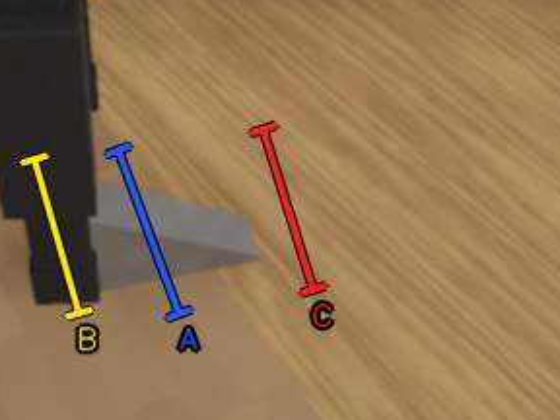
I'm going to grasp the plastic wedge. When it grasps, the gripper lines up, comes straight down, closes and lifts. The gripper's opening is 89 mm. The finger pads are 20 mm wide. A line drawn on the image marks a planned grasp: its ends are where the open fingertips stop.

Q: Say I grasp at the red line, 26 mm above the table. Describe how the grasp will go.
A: The fingers miss it, and close on air.
